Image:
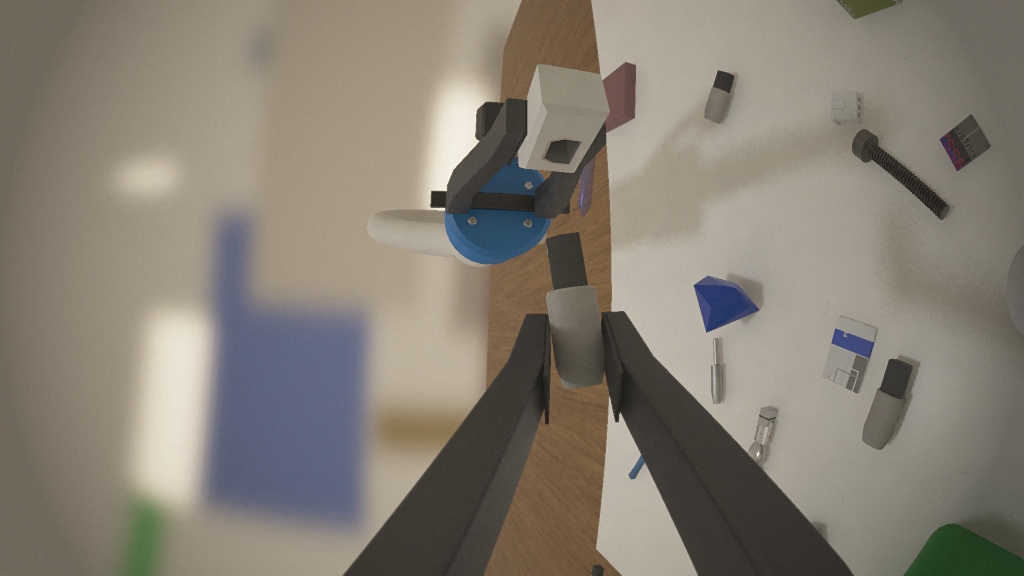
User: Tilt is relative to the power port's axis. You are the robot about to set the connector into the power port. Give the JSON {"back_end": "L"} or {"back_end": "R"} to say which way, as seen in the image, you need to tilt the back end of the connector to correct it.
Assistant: {"back_end": "L"}
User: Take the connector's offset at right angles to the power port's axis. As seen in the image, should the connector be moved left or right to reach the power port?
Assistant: Right
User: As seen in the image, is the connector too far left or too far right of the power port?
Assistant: Too far left
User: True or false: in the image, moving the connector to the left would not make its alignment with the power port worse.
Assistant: False
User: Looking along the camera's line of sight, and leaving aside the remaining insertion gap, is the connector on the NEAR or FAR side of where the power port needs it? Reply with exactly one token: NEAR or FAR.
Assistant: NEAR
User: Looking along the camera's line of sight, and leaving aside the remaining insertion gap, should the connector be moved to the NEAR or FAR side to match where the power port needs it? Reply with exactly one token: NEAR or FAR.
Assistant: FAR
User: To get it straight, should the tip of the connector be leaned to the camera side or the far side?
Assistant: Lean it 7° to the far side.
